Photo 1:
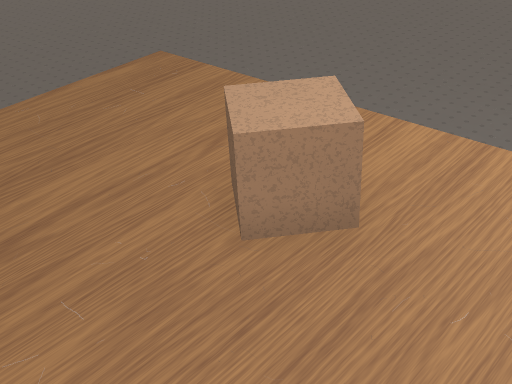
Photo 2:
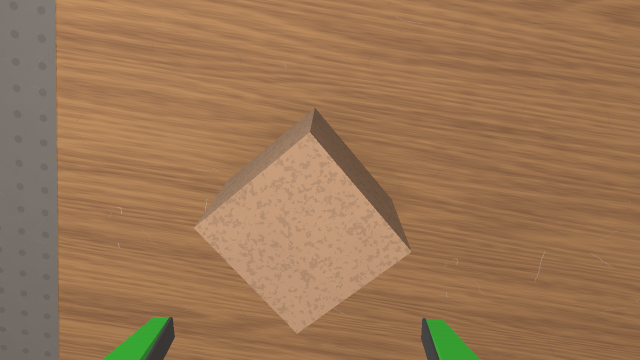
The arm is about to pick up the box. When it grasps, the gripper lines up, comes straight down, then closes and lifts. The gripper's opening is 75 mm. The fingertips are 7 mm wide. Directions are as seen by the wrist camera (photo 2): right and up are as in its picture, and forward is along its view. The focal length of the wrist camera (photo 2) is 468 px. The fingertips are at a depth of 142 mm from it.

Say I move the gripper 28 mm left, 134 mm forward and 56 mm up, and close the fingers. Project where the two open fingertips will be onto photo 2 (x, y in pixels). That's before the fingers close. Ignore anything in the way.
(197, 160) and (324, 160)

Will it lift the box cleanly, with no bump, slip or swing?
No

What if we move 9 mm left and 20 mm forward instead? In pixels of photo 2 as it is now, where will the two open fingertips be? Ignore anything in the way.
(165, 308) and (382, 309)

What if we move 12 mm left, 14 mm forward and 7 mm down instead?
(149, 334) and (374, 335)
